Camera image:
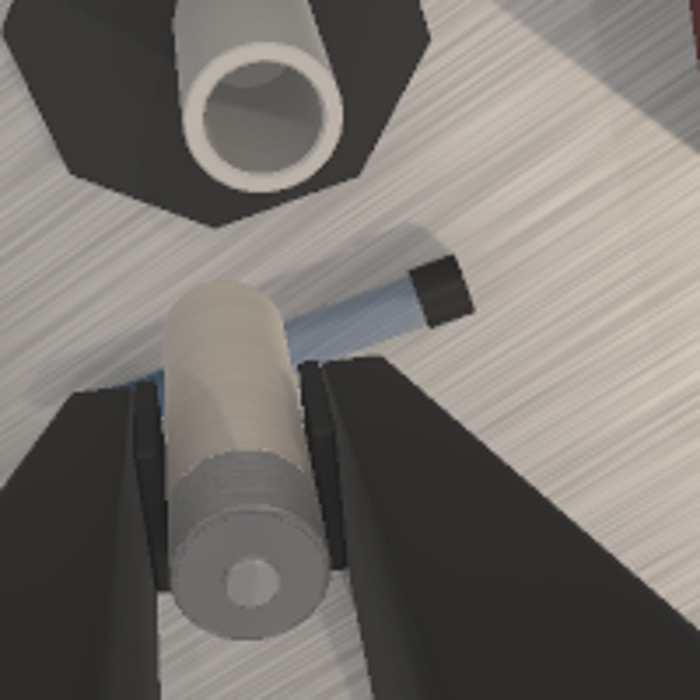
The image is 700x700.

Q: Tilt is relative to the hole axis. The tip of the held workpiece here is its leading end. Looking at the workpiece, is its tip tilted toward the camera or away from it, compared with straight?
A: away

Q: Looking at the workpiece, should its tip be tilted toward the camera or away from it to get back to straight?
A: toward

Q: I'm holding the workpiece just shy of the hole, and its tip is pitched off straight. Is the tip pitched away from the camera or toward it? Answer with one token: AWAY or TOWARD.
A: AWAY

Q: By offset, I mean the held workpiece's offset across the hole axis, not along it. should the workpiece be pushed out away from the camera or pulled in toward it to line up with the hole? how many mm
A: pulled in toward the camera, 8 mm

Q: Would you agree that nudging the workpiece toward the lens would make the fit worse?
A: No

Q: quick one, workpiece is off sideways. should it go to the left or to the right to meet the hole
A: to the right

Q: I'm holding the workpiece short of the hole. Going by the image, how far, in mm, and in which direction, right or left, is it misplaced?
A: 10 mm, left
